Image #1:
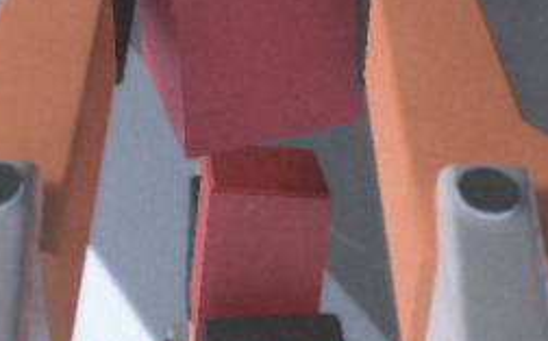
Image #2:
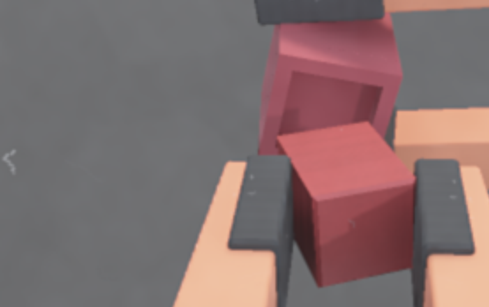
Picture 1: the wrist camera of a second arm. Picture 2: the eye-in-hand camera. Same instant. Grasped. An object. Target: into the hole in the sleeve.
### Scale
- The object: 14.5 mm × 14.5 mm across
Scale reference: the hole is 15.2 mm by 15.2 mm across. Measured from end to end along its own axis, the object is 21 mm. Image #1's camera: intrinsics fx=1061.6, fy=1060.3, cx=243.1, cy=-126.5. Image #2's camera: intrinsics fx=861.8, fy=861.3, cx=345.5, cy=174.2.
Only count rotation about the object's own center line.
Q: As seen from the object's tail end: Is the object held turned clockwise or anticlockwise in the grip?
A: anticlockwise
